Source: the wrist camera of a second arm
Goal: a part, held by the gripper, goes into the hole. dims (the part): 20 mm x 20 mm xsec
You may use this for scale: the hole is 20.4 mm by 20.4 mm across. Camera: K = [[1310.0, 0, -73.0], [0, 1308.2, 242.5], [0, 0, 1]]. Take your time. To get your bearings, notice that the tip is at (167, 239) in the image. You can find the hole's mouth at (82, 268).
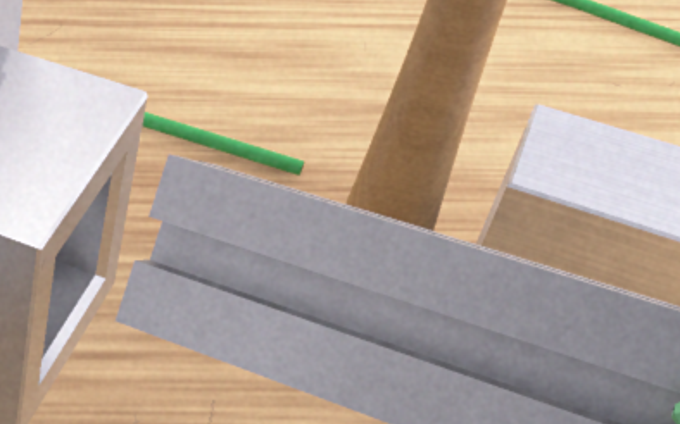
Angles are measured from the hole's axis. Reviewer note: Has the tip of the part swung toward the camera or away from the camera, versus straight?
The tip has swung 6.7° away from the camera.

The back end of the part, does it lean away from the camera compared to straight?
No

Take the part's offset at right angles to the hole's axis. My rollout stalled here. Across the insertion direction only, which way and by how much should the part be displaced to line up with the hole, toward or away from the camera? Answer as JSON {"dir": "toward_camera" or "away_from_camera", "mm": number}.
{"dir": "away_from_camera", "mm": 6.2}

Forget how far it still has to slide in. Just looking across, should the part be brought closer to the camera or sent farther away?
farther away

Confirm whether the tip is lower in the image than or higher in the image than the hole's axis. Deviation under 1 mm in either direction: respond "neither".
Higher

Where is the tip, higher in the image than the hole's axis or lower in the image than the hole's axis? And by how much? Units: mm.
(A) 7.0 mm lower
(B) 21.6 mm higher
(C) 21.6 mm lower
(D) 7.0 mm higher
D

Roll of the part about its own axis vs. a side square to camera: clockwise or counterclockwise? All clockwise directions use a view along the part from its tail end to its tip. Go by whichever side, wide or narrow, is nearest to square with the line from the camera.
Counterclockwise
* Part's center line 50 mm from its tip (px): (612, 389)
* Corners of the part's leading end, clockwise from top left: (168, 154), (215, 164), (166, 313), (115, 321)
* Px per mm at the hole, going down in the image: 7.8

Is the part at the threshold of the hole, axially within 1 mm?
No
